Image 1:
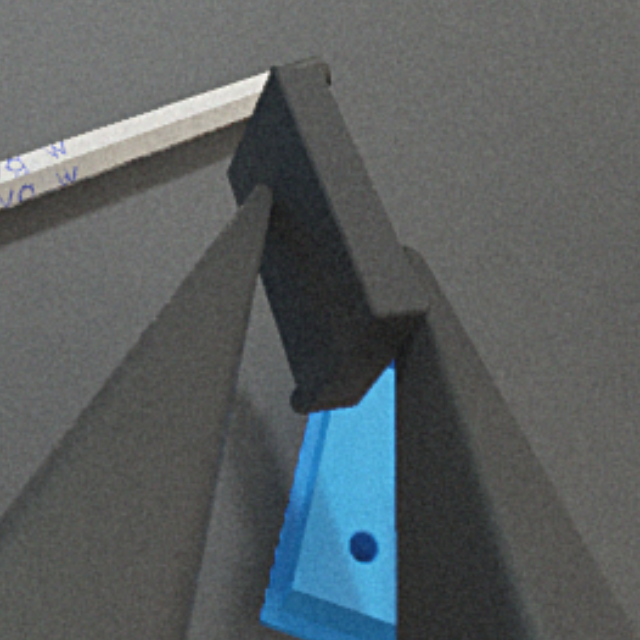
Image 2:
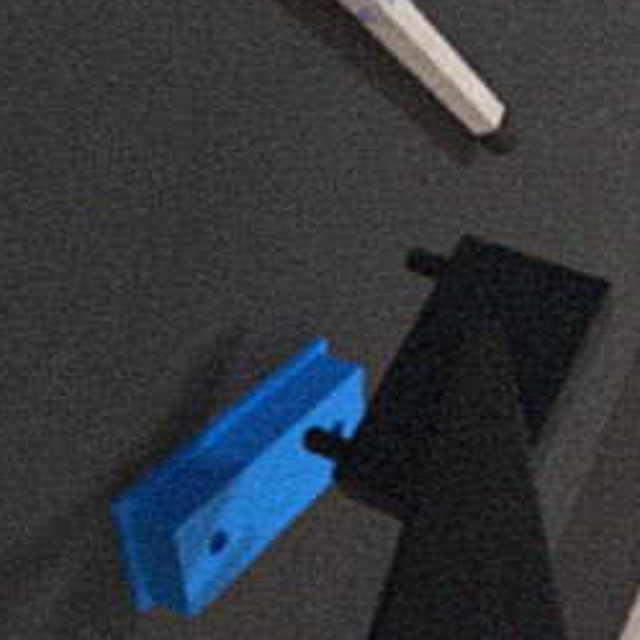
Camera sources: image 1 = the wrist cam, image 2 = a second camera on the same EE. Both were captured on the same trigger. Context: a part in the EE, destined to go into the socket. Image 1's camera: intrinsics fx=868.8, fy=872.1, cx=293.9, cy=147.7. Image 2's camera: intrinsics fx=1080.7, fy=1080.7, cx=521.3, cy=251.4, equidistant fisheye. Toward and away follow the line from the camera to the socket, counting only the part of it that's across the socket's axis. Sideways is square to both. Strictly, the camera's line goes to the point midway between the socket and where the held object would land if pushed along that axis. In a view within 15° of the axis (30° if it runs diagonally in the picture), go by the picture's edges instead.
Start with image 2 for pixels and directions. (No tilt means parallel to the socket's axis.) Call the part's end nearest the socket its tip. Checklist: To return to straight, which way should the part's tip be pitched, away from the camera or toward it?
The tip should be pitched 3.6° away from the camera.

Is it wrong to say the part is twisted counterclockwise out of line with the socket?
No

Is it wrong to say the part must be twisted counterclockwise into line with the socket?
Yes

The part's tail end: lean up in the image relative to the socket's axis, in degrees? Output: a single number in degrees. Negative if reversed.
-3.6

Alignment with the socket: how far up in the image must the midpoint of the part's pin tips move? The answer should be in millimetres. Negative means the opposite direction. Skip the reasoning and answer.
-24.8

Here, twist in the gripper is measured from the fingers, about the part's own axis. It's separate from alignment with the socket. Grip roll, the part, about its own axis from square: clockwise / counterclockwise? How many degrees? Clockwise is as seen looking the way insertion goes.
Counterclockwise, 31.7°
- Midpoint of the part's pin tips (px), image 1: (269, 308)
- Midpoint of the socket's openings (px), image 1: (381, 444)
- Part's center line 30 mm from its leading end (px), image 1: (338, 187)
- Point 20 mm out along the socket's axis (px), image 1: (425, 377)
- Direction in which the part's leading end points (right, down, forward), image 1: [-0.33, 0.67, 0.66]
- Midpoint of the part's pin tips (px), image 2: (359, 344)
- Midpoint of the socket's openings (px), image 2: (281, 485)
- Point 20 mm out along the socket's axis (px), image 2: (389, 526)
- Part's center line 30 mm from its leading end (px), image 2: (540, 412)
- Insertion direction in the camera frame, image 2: [-0.91, -0.22, 0.35]
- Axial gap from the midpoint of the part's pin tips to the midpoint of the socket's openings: 9.0 mm
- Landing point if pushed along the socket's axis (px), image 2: (310, 329)
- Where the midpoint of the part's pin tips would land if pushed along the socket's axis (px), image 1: (257, 339)

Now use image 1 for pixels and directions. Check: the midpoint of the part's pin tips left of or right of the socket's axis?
Left

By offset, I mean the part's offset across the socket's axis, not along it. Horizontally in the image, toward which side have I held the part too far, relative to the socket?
The left.
